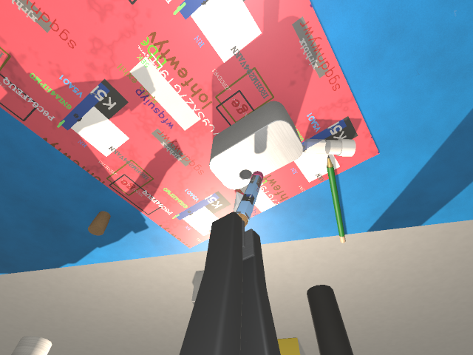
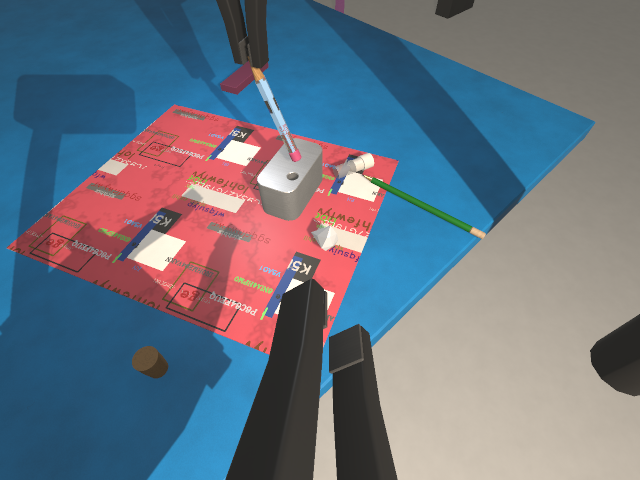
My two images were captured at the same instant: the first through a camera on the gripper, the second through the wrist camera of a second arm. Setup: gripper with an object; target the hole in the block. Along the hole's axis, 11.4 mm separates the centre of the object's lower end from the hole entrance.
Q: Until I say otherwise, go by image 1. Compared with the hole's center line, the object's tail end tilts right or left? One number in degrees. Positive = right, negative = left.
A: -10

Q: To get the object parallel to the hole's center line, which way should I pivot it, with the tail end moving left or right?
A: right

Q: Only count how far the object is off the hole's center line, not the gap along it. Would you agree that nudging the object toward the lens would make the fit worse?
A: Yes

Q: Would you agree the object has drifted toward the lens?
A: Yes

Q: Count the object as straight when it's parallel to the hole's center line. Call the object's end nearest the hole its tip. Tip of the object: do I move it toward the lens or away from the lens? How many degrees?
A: Toward the lens, 19°

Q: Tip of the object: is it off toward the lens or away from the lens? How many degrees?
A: Away from the lens, 19°
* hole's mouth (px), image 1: (245, 174)
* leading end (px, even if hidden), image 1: (257, 176)
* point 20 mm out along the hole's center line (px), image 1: (246, 188)
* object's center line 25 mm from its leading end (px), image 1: (253, 186)
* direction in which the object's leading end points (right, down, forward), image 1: [0.20, -0.32, 0.93]
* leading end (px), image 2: (297, 159)
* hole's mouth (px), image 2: (292, 176)
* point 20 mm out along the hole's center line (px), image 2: (291, 160)
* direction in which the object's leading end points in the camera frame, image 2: [0.33, 0.67, 0.66]
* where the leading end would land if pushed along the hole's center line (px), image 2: (297, 168)
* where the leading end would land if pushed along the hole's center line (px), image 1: (257, 168)

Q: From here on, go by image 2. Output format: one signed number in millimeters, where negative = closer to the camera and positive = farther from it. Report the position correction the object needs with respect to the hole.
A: -10.7

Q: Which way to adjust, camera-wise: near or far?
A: Near.

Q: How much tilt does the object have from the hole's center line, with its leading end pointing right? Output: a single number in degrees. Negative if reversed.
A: +18

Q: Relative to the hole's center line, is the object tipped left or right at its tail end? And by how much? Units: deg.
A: 18 degrees left
